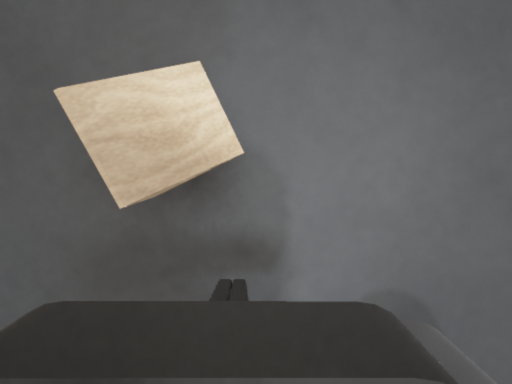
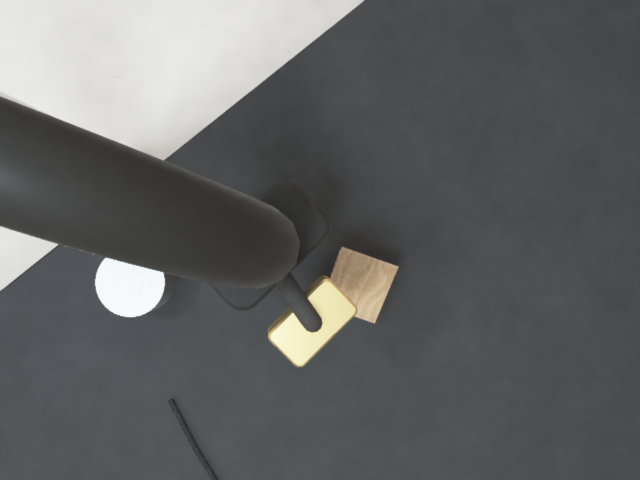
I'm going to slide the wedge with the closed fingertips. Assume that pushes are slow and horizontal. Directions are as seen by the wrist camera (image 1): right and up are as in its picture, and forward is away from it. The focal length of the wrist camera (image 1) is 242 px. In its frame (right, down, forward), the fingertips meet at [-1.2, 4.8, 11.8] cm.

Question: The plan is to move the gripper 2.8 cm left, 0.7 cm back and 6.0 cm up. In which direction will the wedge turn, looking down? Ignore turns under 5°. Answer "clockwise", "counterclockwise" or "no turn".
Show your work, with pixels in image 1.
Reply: The push goes from [232, 290] to [168, 166].
In image 1, it goes mostly up.
The center of mass is at [155, 135]. Projected to the push's height, it's at [148, 134].
The push's line passes through the center of mass.
Pushing up, through the center of mass, slides it with almost no turn.
Answer: no turn

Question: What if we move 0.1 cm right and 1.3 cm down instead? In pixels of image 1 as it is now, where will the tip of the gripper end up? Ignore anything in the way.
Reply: [234, 317]

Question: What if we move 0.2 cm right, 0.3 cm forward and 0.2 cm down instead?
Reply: [237, 292]

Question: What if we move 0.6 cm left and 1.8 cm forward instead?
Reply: [225, 277]

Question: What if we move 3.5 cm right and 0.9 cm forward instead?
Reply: [299, 283]

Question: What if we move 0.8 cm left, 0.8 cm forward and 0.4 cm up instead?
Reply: [218, 276]
